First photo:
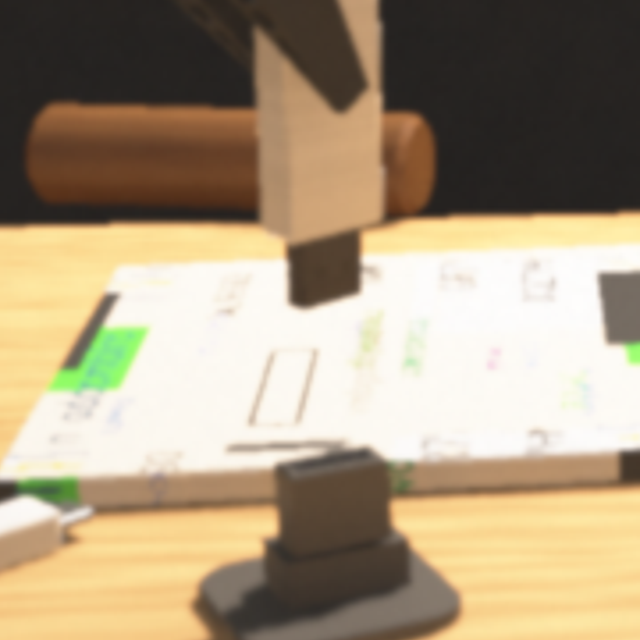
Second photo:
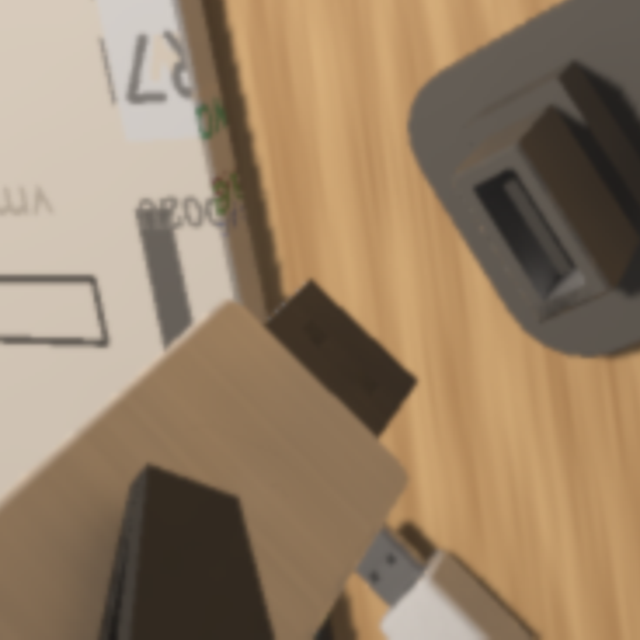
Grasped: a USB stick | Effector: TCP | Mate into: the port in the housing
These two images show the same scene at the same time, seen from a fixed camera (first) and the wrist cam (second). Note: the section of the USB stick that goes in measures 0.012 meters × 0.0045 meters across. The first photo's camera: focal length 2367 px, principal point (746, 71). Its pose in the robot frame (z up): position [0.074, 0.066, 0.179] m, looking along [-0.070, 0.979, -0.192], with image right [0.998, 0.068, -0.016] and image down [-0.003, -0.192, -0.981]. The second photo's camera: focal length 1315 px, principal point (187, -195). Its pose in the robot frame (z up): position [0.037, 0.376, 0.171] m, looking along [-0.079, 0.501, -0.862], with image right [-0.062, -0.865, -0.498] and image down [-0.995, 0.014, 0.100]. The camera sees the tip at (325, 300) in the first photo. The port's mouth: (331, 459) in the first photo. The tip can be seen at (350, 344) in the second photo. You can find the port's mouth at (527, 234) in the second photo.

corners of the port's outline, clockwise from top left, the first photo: (287, 462), (364, 447), (375, 457), (297, 472)
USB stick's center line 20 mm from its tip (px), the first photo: (321, 178)
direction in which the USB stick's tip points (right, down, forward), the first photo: [-0.01, 0.98, 0.22]
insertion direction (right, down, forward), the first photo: [0.02, 0.98, 0.19]
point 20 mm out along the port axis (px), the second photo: (462, 325)
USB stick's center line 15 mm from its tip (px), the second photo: (277, 430)
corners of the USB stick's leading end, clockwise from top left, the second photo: (311, 275), (421, 380), (391, 415), (284, 311)
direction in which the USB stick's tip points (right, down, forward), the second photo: [0.48, -0.07, 0.88]
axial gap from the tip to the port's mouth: 2.3 cm
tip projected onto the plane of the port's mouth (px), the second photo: (441, 239)
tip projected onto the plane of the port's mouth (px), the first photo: (332, 440)
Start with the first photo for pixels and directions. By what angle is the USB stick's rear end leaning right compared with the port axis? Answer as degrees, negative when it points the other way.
1
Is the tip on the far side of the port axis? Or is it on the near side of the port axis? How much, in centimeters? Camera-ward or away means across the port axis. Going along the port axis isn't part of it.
0.9 cm to the far side
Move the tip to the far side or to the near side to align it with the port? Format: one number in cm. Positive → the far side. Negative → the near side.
-0.9
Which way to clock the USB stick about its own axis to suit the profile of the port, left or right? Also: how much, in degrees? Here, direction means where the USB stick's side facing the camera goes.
20 degrees left
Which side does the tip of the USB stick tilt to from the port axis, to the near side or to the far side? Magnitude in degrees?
2 degrees to the far side
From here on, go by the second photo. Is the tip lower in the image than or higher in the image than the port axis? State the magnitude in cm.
0.3 cm lower
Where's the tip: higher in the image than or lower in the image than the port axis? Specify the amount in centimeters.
0.3 cm lower
